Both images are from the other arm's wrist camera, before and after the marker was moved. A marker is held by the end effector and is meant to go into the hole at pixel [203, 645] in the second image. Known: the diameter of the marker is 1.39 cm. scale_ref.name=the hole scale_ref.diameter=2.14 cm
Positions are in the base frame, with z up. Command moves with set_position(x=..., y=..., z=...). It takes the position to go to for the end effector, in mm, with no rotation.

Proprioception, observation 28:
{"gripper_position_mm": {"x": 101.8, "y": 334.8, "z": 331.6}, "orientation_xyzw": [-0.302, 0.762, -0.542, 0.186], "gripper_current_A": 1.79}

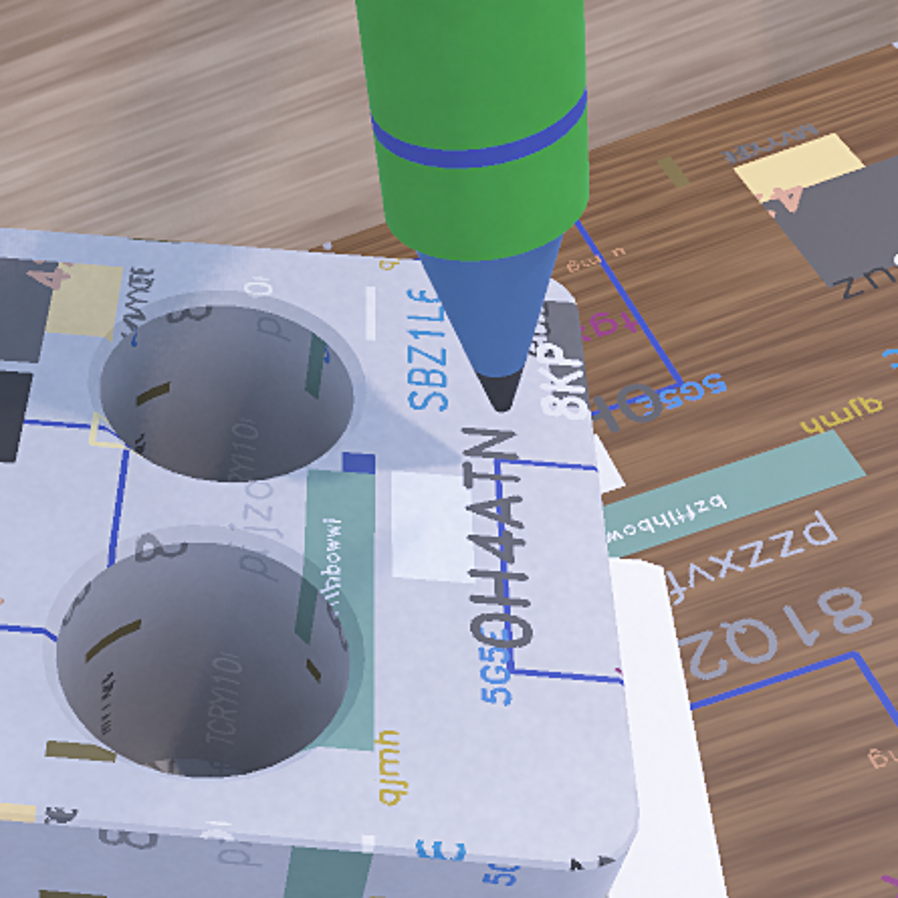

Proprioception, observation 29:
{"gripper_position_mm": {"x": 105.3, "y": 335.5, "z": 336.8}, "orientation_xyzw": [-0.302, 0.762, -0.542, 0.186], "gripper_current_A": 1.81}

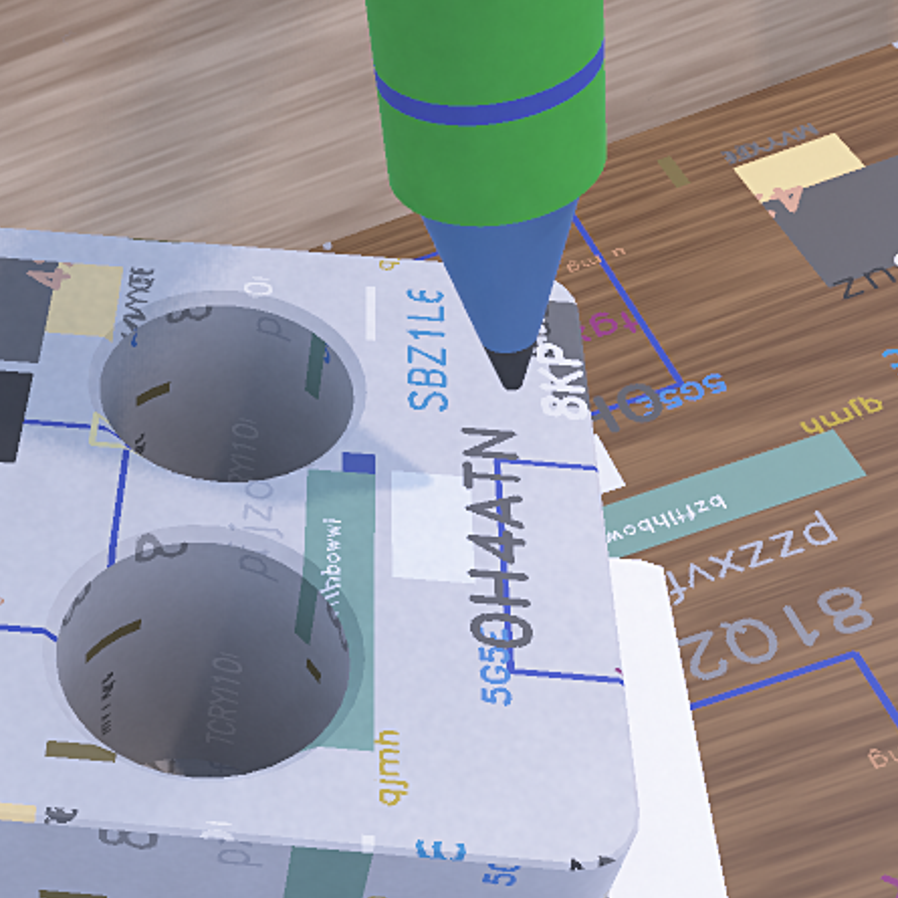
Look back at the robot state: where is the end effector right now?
{"x": 105.3, "y": 335.5, "z": 336.8}
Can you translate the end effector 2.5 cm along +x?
set_position(x=130.3, y=335.5, z=336.8)
